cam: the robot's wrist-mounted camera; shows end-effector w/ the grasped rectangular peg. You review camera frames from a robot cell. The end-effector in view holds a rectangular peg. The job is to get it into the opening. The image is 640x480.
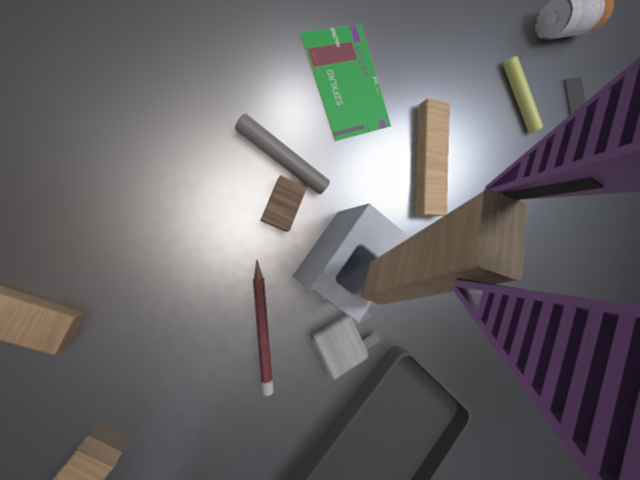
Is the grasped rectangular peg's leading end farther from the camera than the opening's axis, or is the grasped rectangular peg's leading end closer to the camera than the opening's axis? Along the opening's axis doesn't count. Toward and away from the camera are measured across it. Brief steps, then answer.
Leading end at (376, 282), opening at (357, 269)
Gap along the axis ≈ 5.1 mm
Pushed straight in, it lands at (372, 281)
Its miss has a component of 17.6 px farther from the camera
Scale that way ≈ 1.49 px/mm
Offset = 17.6 / 1.49 = 11.8 mm
So: Farther
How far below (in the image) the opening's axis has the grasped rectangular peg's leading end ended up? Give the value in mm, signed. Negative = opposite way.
4.5
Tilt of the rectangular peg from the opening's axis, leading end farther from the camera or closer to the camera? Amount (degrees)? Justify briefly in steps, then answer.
Leading end at (376, 282)
50 mm back along its center line: (417, 266)
If it were straight, that would be at (432, 299)
The difference has a component of 18.6 px closer to the camera
At about 1.98 px/mm, that's 18.6 / 1.98 = 9.4 mm
Its tail end leans asin(9.4 / 50) = 11° that way, so its leading end points farther from the camera
So: Farther, 11°
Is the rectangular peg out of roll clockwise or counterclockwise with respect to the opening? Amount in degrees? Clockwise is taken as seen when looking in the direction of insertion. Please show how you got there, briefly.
Across its leading end, its midline runs from (372, 301) to (381, 264)
Matched to the opening, that would run from (367, 299) to (385, 266)
So it's rolled about 15° counterclockwise
So: Counterclockwise, 15°
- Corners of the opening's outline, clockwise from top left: (359, 243), (379, 259), (355, 296), (334, 280)
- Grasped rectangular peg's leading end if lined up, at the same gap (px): (361, 270)
